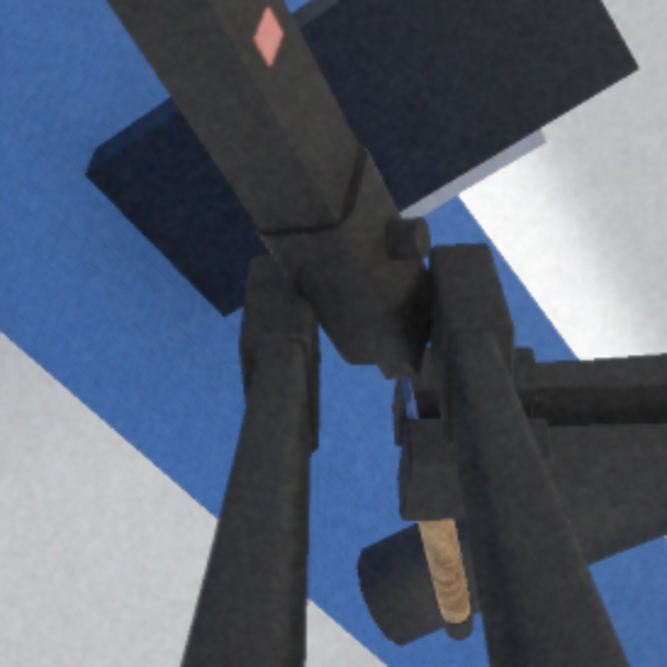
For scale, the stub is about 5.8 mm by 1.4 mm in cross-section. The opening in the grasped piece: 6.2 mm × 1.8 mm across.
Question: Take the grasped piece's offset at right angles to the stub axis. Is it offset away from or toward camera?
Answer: Toward
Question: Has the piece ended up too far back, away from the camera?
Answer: No
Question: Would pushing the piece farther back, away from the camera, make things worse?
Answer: No
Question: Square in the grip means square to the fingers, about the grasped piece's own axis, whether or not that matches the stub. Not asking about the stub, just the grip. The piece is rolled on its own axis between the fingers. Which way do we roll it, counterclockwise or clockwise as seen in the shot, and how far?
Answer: Counterclockwise, 14.8°
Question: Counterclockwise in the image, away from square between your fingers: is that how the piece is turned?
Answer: No
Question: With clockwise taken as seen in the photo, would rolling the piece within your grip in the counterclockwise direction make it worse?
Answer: No
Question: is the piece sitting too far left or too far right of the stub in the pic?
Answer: too far right
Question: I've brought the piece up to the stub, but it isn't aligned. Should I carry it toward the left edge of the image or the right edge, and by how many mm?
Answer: The left edge, 1.5 mm
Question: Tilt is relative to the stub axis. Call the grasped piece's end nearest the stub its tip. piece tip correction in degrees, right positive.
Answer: -11.7
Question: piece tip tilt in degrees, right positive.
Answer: 11.7
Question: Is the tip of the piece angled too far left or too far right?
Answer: Too far right
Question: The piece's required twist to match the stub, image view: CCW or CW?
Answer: CCW
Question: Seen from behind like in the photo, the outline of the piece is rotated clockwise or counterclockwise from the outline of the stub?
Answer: clockwise
